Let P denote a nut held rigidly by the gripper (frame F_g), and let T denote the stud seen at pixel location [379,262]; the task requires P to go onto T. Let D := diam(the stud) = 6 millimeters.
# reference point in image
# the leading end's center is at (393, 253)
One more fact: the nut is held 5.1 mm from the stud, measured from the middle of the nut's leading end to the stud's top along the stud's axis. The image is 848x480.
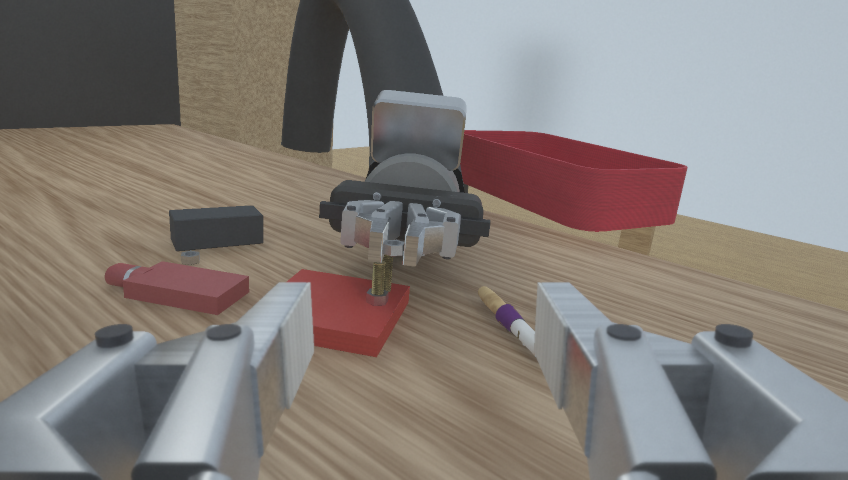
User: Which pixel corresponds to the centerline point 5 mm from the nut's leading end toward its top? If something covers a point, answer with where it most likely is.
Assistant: (393, 243)

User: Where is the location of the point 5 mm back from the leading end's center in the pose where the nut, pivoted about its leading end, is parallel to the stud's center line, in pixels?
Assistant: (394, 243)

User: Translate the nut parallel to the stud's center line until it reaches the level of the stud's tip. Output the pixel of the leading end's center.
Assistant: (392, 263)

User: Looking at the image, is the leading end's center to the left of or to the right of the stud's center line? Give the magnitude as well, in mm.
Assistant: right, 6.4 mm

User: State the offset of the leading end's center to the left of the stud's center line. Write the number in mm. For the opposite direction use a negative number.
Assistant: -6.4

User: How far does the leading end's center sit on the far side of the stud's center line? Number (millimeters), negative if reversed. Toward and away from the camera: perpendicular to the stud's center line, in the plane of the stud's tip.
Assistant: -0.5
